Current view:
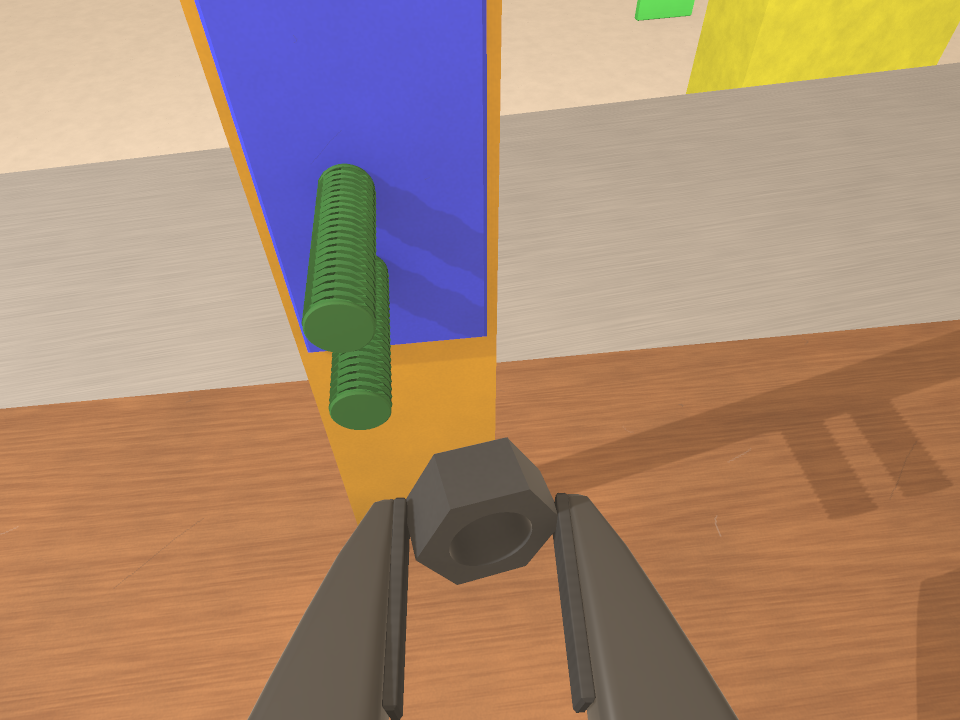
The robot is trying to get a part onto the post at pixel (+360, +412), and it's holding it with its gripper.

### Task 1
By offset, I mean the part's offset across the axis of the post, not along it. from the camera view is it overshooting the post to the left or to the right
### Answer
to the right

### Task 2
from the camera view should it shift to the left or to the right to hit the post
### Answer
to the left

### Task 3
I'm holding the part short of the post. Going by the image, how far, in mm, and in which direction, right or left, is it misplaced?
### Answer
18 mm, right

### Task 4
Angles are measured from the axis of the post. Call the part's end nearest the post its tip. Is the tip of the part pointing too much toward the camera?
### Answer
No

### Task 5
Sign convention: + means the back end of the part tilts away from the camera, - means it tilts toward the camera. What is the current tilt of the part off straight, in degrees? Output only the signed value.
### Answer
-8

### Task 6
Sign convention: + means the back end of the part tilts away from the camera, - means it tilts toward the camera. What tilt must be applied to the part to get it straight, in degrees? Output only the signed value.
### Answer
+8

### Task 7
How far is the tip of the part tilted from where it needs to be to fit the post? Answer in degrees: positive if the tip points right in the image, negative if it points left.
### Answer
-9°

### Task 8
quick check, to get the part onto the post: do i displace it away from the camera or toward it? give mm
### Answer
away from the camera, 8 mm

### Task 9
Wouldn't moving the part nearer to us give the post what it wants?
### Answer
No

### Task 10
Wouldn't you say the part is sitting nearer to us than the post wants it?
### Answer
Yes
